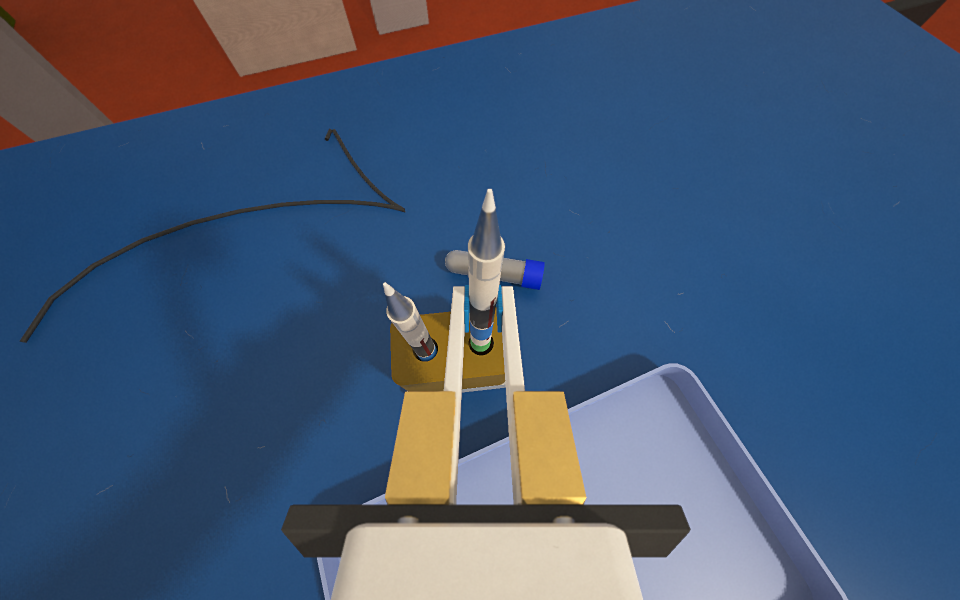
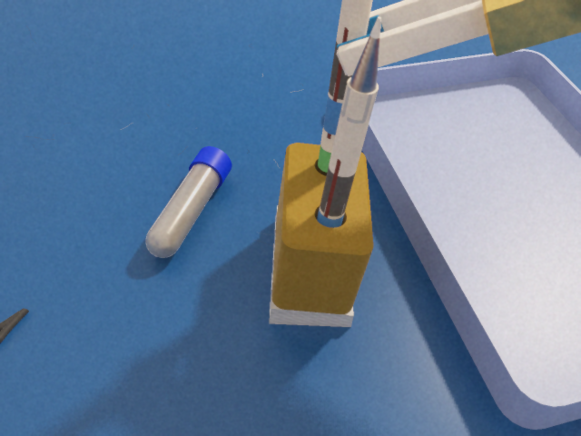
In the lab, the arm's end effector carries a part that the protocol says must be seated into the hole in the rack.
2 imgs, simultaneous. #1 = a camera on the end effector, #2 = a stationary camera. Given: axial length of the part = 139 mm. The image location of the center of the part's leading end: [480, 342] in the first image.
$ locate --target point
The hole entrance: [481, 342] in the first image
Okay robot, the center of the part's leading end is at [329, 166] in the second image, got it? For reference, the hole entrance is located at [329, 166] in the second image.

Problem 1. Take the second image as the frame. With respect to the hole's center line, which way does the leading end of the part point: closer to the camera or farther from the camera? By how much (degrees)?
closer, 1°
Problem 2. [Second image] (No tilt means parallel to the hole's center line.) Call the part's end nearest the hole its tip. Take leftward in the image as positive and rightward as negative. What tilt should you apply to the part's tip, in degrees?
2°
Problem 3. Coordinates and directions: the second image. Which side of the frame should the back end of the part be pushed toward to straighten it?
Right
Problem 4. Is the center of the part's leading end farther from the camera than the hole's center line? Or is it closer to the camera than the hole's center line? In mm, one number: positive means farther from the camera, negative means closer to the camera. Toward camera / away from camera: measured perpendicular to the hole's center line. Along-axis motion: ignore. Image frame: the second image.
-0.5
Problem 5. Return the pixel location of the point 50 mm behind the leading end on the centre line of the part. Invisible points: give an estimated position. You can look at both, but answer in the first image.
[482, 313]
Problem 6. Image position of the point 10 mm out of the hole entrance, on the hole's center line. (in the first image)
[481, 338]
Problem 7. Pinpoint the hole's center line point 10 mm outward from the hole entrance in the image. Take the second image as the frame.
[332, 151]
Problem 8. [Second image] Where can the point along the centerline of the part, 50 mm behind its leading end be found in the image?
[343, 81]
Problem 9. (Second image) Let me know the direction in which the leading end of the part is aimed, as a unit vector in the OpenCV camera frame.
[-0.08, 0.68, 0.73]
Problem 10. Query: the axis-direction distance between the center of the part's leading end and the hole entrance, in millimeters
0.4 mm
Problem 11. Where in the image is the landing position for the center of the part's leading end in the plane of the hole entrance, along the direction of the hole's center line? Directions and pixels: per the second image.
[329, 166]
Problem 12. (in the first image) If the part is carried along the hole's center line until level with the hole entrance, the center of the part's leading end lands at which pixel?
[480, 342]
